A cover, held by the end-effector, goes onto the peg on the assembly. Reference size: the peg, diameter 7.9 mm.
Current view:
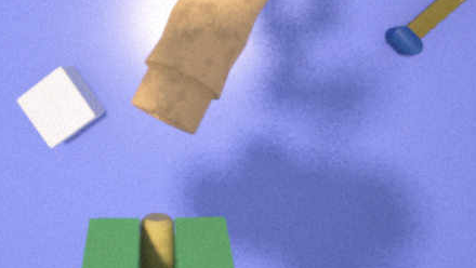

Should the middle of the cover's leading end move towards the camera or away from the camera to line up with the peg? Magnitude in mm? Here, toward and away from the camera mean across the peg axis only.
Away, 8.1 mm

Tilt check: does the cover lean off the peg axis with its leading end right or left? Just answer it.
Left

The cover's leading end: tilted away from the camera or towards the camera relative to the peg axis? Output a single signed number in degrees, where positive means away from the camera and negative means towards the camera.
-12.6

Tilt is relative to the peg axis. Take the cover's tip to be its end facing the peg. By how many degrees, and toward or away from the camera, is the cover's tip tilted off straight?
12.6 degrees, toward the camera.
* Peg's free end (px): (157, 216)
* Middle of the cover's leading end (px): (162, 119)
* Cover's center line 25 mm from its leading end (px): (217, 10)
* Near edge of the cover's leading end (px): (166, 118)
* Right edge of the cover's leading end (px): (194, 135)
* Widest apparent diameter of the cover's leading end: 72 px
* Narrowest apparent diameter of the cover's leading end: 5 px
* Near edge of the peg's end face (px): (157, 221)
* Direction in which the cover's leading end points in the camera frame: [-0.45, 0.89, -0.03]
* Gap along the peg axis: 24.0 mm
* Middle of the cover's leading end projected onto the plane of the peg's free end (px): (163, 230)
